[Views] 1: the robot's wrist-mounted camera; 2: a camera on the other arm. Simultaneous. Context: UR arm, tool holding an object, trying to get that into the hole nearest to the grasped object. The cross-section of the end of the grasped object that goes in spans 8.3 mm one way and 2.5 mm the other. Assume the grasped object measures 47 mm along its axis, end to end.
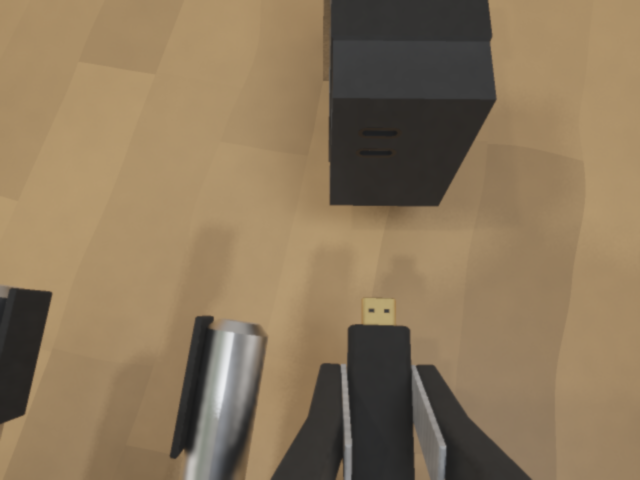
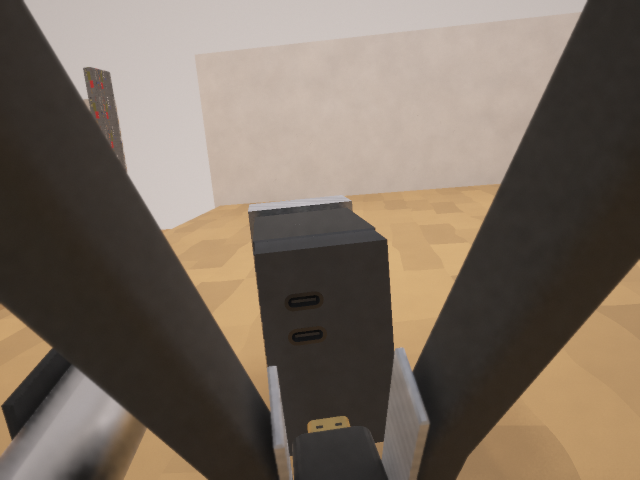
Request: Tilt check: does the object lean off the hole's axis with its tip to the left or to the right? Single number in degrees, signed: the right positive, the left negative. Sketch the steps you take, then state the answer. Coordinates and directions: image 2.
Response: Tip at (327, 423)
10 mm back along its center line: (333, 450)
If it were straight, that would be at (335, 453)
The difference has a component of 0.7 px to the left
At about 5.61 px/mm, that's 0.7 / 5.61 = 0.1 mm
Its back end leans asin(0.1 / 10) = 1° that way, so its tip points to the right
So: 1
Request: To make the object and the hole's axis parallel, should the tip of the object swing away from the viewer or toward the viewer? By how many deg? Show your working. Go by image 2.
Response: Tip at (327, 423)
10 mm back along its center line: (333, 450)
If it were straight, that would be at (335, 453)
The difference has a component of 3.5 px toward the viewer
At about 4.95 px/mm, that's 3.5 / 4.95 = 0.7 mm
Its back end leans asin(0.7 / 10) = 4° that way, so its tip points away from the viewer
So: Toward, 4°
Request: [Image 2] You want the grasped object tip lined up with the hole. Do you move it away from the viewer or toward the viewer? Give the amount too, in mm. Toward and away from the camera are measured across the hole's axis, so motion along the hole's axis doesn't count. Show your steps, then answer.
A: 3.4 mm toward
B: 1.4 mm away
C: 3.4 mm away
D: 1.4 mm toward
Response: Image 2: tip at (327, 423), hole at (307, 335)
Image 1: tip at (378, 298), hole at (375, 152)
Let g be the gap along the axis, d the offset away from image 2's camera, and s the offset to the right in image 2
s ≈ -0.3 mm
In image 2 it looks 17.6 mm out along the axis: 0.38 g + 0.93 d = 17.6
In image 1 it looks 35.0 mm out along the axis: 0.88 g + 0.48 d - 0.01 s = 35.0
Solving: g = 37.9 mm, d = 3.4 mm
So: A
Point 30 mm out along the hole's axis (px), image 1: (378, 263)
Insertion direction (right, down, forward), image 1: [0.01, -0.94, 0.33]
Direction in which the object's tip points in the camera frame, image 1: [0.04, -0.92, 0.39]
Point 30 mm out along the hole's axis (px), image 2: (320, 388)
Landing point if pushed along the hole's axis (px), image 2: (309, 347)
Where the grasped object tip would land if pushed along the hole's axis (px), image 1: (375, 159)
